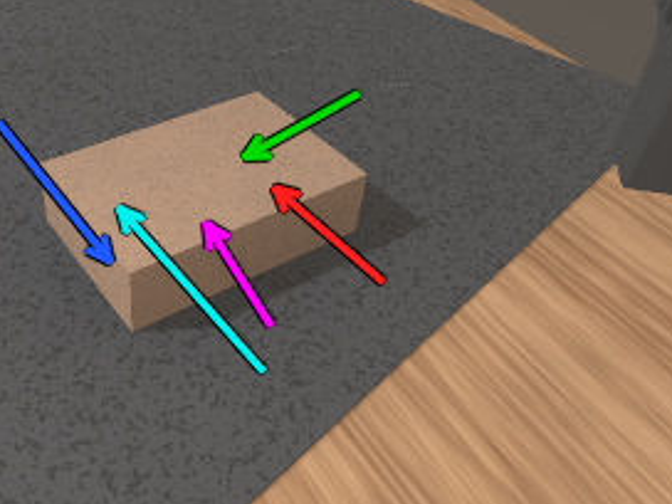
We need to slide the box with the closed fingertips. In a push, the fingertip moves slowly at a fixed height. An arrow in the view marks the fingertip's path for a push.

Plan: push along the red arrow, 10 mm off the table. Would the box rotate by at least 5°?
Yes.
